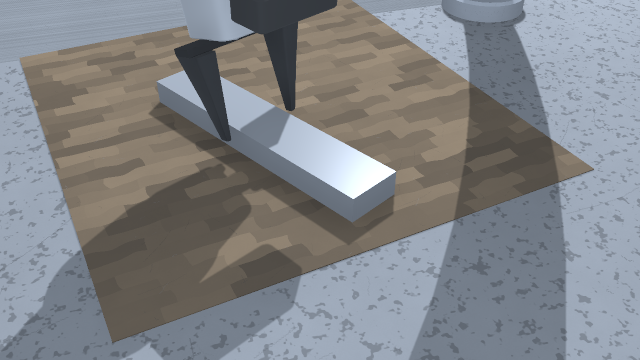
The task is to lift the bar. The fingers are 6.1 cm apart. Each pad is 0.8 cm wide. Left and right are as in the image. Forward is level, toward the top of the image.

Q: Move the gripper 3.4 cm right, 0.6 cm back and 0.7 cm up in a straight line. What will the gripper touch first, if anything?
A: The bar
